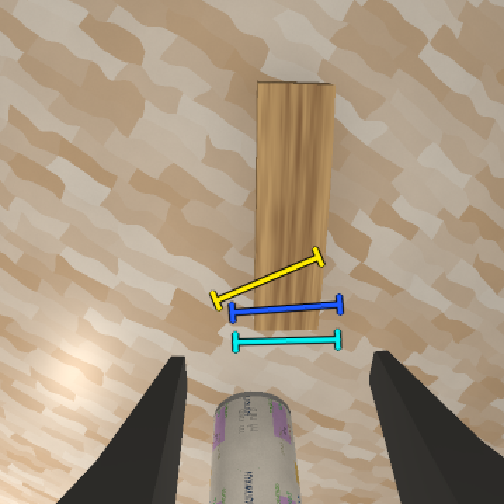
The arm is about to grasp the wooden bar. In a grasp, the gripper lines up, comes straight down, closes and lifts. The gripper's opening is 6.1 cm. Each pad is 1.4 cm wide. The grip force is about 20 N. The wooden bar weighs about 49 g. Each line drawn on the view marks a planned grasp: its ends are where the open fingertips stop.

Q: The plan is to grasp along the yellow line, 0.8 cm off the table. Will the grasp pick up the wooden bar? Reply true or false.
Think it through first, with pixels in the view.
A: Open fingertips: [215, 300] and [318, 257]
Way in: a finger hits the wooden bar at [317, 257].
Answer: false
